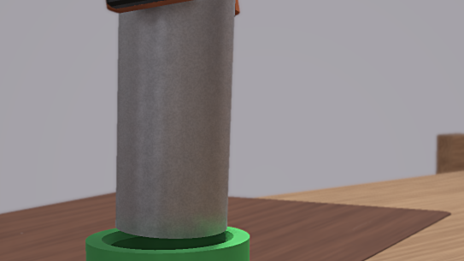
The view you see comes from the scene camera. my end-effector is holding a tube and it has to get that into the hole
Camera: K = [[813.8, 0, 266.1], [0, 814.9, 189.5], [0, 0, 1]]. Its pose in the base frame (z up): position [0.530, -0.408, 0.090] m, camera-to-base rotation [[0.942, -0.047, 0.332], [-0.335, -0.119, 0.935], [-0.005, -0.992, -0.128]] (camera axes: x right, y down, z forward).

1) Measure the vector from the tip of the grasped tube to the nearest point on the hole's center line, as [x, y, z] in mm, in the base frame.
[-1.8, -4.0, 0.0]
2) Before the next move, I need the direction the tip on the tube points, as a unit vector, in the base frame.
[-0.03, 0.05, -1.00]
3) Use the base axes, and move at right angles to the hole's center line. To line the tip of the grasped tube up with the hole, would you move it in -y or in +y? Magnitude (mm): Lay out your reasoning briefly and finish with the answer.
Move right ≈ -0.9 mm, along [0.98, -0.22, 0.00]
Move away from the camera ≈ -4.3 mm, along [0.22, 0.98, 0.00]
y: -0.9 × -0.22 + -4.3 × 0.98 = -4.0 mm
=> 4.0 mm -y
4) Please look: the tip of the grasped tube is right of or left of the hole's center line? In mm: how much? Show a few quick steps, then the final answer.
Tip at [171, 226], hole at [168, 236]
Gap along the axis ≈ 2.0 mm
Pushed straight in, it lands at [171, 233]
Its miss has a component of 3.5 px right
Scale that way ≈ 3.92 px/mm
Offset = 3.5 / 3.92 = 0.9 mm
=> 0.9 mm right
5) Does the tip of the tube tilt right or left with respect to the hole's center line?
left
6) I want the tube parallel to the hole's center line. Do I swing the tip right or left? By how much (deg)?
2° right
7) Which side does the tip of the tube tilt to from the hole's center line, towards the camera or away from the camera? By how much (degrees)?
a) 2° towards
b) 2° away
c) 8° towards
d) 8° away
b
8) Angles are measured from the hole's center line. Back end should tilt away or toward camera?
away
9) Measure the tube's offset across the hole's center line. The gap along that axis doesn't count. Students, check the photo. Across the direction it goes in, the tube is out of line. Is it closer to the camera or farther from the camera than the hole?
Farther
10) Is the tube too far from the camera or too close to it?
Too far from the camera, by 4.3 mm.
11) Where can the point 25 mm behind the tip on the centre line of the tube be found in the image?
[174, 129]
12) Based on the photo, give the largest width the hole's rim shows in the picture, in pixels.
116
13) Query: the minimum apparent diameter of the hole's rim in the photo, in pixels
21
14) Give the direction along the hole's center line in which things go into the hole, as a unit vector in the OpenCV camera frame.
[0.00, 0.99, 0.13]
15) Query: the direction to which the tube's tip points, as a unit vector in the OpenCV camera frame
[-0.04, 0.99, 0.16]
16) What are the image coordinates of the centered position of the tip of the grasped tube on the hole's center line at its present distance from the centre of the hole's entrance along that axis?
[168, 229]
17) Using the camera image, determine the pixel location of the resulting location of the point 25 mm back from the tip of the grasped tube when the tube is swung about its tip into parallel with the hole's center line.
[169, 129]
